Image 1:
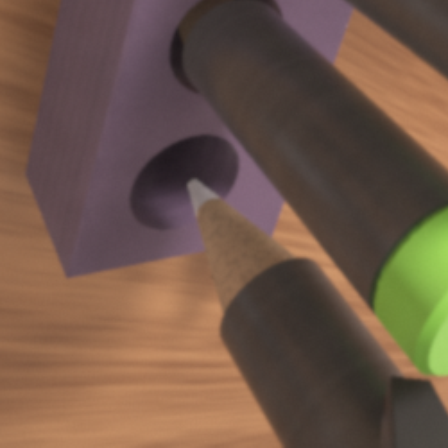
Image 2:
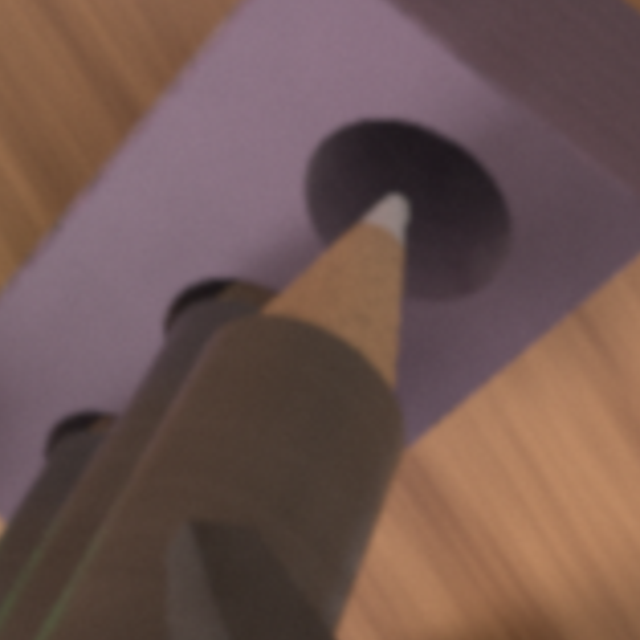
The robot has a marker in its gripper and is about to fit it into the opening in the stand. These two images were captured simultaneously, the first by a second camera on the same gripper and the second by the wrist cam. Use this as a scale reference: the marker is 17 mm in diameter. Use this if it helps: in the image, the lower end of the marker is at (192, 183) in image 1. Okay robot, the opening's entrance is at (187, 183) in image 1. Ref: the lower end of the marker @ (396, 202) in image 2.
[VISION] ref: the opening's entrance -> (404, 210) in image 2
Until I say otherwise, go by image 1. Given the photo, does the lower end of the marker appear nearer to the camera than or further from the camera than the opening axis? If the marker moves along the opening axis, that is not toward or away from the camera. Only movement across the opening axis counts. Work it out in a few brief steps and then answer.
Image 1: leading end at (192, 183), opening at (187, 183)
Image 2: leading end at (396, 202), opening at (404, 210)
Let g be the gap along the axis, d the offset away from image 1's camera, and s the offset to the right in image 1
s ≈ 0.7 mm
In image 1 it looks 0.7 mm out along the axis: 0.73 g + 0.68 d = 0.7
In image 2 it looks -0.3 mm out along the axis: 0.62 g - 0.73 d + 0.29 s = -0.3
Solving: g = 0.2 mm, d = 0.8 mm
Answer: Further
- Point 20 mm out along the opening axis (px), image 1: (239, 264)
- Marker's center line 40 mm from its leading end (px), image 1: (316, 368)
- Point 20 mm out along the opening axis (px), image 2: (342, 348)
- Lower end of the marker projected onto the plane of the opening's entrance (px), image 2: (396, 202)
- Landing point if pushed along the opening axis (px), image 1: (192, 183)
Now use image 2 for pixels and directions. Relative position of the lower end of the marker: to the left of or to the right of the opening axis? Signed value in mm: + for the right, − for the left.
-1.0
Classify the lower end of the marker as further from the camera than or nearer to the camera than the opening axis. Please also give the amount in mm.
Nearer, 0.5 mm
